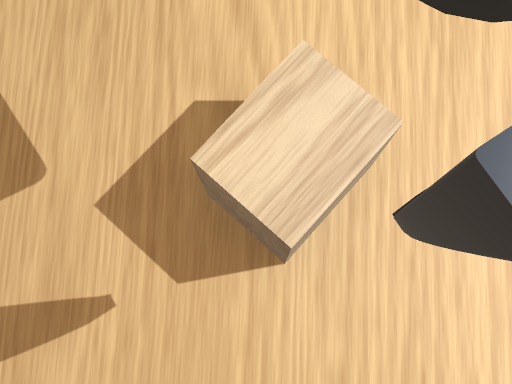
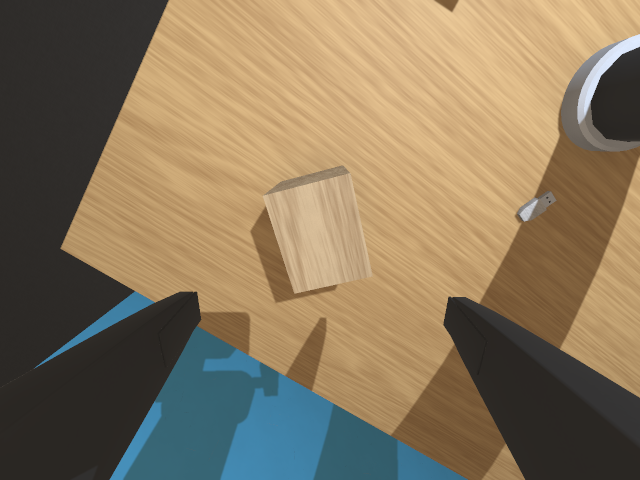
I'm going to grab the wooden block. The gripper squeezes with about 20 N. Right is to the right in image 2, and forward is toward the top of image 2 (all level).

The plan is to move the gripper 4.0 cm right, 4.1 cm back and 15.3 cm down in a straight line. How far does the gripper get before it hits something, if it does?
About 9.9 cm
